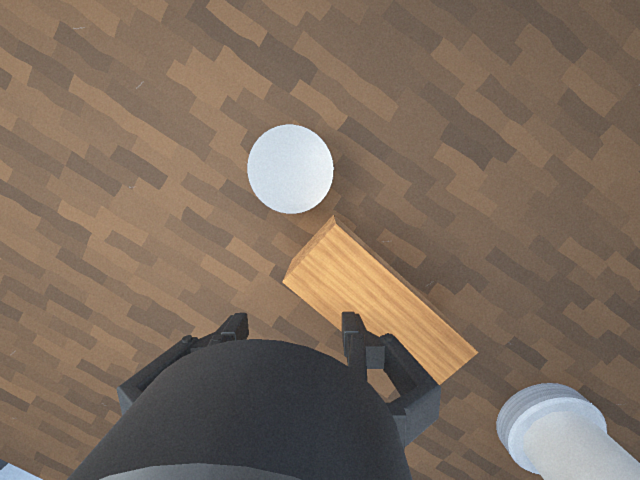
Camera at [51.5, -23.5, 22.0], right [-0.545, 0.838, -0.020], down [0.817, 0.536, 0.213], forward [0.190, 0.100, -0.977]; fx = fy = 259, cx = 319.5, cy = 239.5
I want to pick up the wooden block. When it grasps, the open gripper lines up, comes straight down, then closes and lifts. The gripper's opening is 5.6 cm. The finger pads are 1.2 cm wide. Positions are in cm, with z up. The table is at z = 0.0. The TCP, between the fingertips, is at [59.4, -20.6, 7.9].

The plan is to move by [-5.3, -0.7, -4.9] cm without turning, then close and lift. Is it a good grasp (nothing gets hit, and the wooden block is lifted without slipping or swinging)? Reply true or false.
false

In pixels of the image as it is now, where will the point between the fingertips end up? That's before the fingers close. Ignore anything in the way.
[332, 230]

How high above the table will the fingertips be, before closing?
3.1 cm

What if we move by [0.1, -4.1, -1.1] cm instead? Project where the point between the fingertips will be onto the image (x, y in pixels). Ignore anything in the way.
[239, 282]

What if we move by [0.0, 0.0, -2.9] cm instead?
[299, 302]

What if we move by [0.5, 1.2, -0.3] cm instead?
[307, 335]

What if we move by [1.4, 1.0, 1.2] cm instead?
[294, 361]
